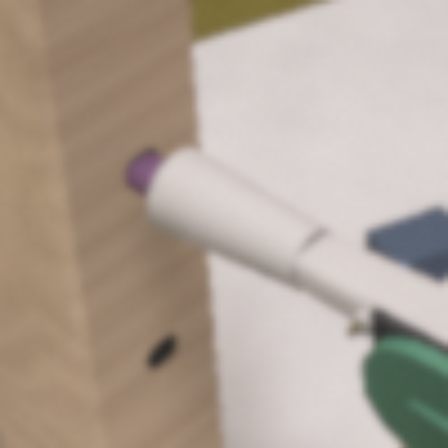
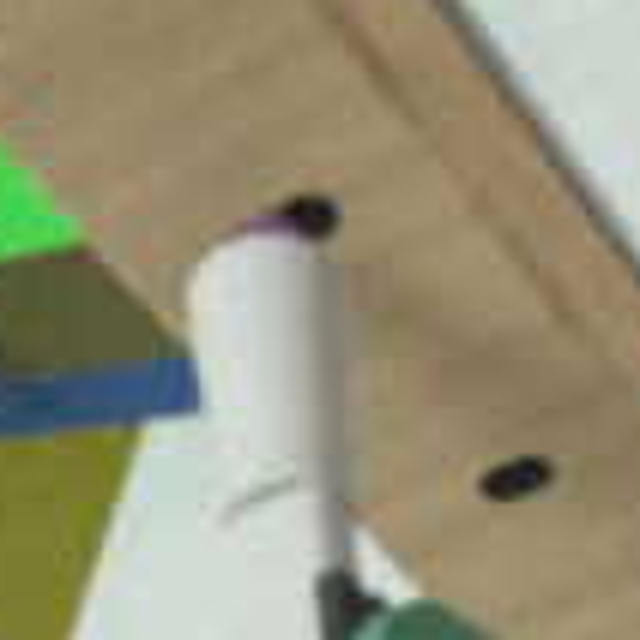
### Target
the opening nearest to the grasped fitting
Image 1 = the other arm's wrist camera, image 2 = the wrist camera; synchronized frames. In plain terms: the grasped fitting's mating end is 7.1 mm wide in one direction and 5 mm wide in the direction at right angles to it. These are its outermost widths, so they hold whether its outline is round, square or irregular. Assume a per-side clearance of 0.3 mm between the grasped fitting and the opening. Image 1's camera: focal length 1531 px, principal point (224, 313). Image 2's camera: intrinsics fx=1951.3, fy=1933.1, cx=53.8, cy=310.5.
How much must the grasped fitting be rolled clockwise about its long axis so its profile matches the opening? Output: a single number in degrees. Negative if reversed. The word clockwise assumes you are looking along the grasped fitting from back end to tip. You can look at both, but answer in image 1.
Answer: 0

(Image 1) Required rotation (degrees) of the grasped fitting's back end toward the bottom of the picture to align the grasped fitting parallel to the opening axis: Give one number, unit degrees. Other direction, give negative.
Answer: 0

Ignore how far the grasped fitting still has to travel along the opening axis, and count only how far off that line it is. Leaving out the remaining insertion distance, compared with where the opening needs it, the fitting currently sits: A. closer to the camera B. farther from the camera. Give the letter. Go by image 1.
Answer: A

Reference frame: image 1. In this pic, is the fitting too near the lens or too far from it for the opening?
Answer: Too near

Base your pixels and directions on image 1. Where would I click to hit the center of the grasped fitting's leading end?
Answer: (141, 170)

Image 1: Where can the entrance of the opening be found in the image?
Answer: (142, 168)

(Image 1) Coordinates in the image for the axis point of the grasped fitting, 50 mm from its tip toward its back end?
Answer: (400, 305)

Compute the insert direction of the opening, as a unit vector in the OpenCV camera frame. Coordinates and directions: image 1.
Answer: [-0.73, -0.42, 0.53]

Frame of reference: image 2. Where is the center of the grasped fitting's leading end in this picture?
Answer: (263, 240)

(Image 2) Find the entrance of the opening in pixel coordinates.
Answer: (299, 224)

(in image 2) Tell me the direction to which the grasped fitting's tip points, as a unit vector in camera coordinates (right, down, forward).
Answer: [0.03, -0.64, 0.77]

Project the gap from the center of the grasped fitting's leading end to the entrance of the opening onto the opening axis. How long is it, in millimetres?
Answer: 2.7 mm

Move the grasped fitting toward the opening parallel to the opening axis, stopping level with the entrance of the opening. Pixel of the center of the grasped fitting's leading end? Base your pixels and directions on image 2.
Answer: (261, 221)

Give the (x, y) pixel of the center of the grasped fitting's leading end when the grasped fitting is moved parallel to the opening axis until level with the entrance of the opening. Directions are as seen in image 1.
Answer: (129, 164)
